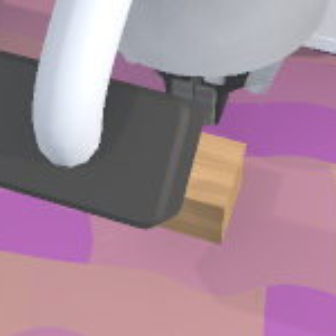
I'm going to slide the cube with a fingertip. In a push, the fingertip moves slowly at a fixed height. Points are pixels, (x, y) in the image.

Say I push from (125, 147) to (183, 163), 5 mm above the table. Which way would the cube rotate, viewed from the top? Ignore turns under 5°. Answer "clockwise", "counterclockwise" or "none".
clockwise
